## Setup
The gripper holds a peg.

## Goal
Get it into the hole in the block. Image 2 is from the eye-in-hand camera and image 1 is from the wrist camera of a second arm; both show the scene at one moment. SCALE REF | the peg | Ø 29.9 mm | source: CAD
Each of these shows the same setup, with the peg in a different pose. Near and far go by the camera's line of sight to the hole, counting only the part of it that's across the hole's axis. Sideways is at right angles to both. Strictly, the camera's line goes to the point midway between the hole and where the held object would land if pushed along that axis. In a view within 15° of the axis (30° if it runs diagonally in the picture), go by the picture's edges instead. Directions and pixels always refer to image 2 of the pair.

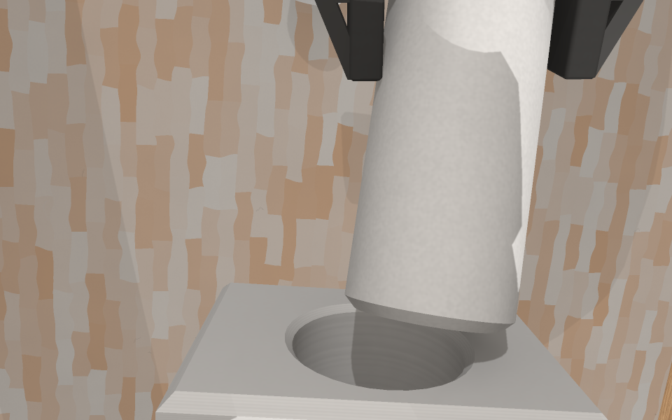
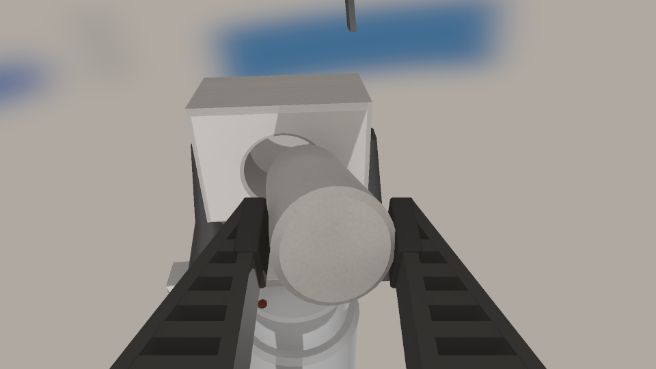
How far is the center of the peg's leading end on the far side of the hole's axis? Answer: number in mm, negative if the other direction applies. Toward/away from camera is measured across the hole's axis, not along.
+1.0

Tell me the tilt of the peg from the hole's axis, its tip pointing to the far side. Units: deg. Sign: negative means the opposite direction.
+16

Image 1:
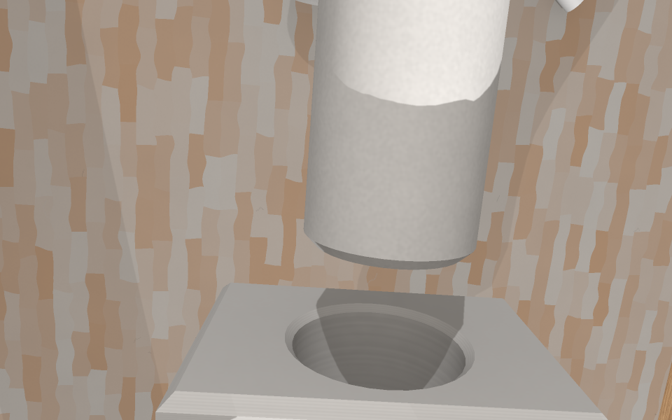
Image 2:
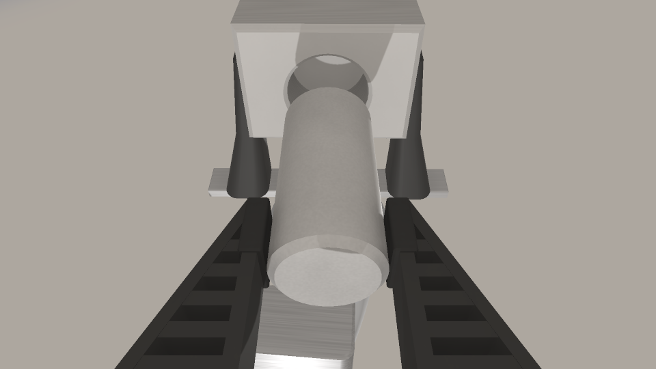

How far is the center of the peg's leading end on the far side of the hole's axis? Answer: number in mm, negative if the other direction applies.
-0.7

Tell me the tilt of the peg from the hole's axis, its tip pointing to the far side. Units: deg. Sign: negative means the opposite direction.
0

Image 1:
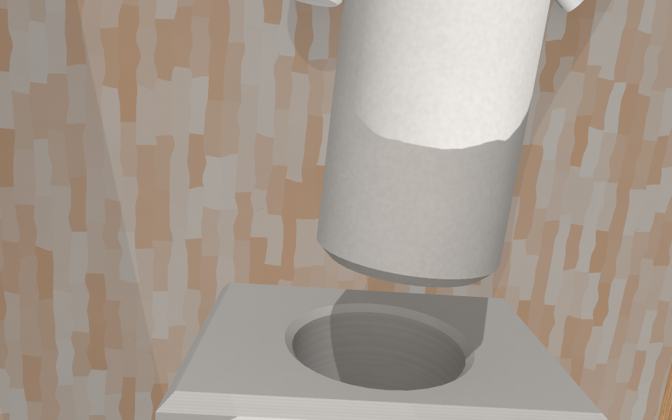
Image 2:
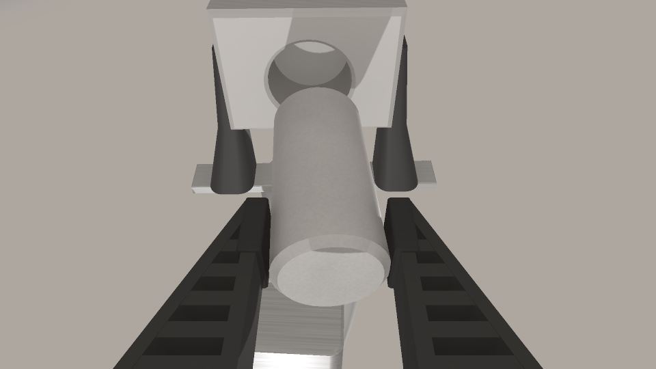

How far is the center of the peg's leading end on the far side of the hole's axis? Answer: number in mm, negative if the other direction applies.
+4.8

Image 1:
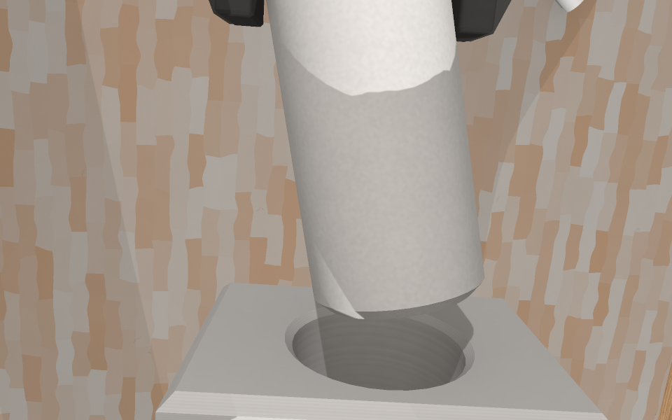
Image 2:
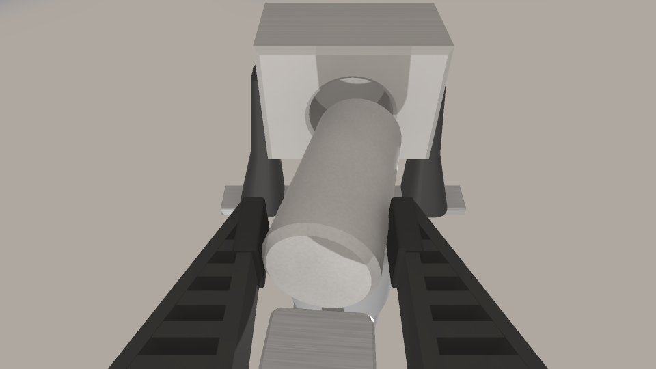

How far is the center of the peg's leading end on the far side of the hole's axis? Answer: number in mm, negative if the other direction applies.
+1.0

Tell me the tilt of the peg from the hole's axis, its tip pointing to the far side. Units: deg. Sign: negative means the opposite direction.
+7

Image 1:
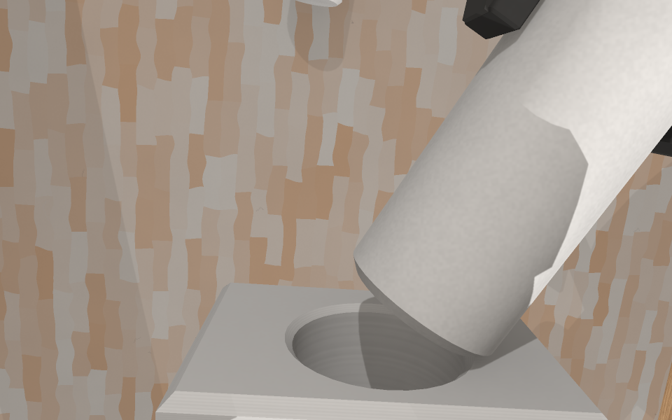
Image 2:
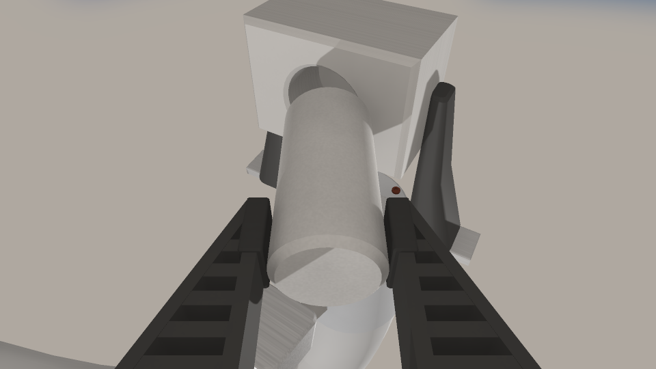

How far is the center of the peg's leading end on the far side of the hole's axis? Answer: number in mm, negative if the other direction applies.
-4.0
